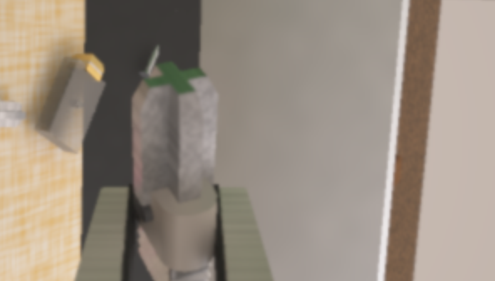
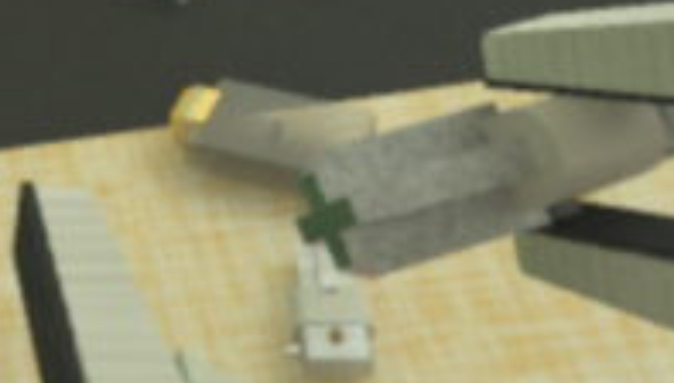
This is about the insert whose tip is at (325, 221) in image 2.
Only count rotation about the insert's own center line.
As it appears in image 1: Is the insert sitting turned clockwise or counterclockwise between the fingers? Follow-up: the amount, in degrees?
Counterclockwise, 23°

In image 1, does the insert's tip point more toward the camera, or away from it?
Toward
